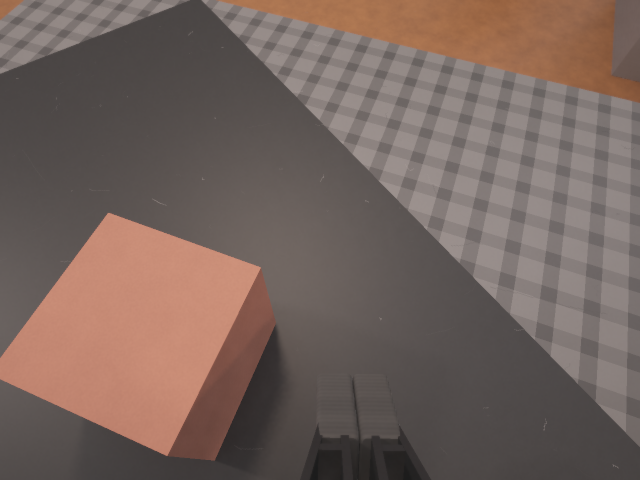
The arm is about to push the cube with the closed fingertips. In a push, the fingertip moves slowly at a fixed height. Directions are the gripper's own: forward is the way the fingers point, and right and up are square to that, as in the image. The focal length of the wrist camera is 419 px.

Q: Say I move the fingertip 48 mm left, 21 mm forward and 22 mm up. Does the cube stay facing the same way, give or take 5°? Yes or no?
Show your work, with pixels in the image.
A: The push goes from (351, 395) to (205, 296).
In the image, it goes mostly left.
The center of mass is at (164, 342). Projected to the push's height, it's at (140, 322).
The push's line passes above the center of mass.
Pushing left, above the center of mass, turns it counterclockwise.
Answer: No

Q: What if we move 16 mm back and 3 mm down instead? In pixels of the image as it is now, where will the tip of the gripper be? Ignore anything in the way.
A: (355, 443)

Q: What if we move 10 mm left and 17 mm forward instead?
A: (317, 364)

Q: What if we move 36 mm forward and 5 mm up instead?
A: (345, 324)
